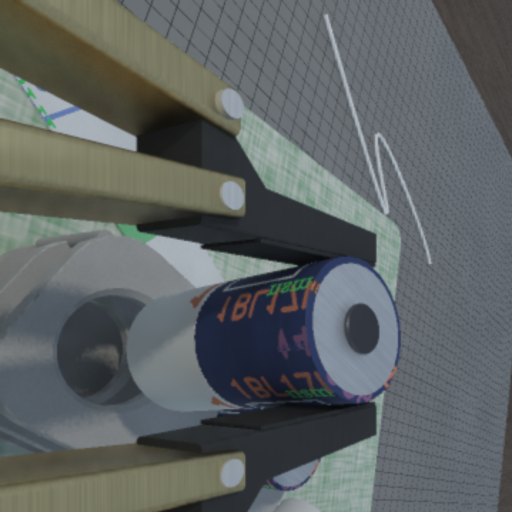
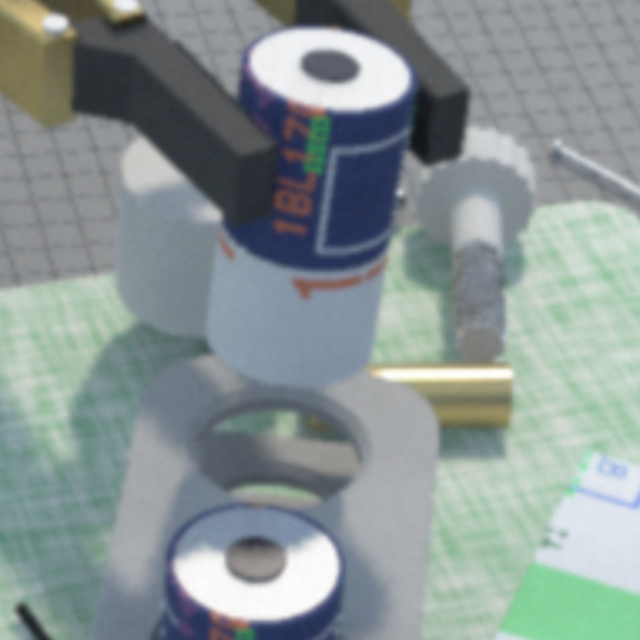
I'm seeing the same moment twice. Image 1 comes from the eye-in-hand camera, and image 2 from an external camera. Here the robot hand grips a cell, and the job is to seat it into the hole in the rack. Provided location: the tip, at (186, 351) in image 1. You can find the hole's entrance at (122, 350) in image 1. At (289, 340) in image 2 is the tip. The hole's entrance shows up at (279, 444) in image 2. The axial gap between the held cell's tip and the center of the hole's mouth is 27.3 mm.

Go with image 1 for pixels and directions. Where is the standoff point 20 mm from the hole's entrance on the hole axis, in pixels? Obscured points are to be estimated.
(168, 351)
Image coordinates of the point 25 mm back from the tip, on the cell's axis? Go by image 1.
(248, 343)
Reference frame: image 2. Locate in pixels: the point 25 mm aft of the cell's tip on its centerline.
(305, 232)
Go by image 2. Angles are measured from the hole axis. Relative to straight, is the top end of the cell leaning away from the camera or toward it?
It leans 6 degrees away from the camera.
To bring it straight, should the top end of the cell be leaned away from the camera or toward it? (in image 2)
Lean it 6 degrees toward the camera.
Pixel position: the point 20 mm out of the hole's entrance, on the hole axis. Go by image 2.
(286, 368)
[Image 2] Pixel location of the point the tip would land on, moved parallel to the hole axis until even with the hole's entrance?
(279, 445)
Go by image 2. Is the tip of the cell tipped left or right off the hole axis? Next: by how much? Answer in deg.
3° left
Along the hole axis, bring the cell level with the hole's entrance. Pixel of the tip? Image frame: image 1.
(123, 350)
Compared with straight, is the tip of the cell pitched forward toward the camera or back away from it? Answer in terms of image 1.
The tip is pitched back away from the camera.
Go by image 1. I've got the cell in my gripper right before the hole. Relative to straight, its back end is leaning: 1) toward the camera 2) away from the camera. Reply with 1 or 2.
1
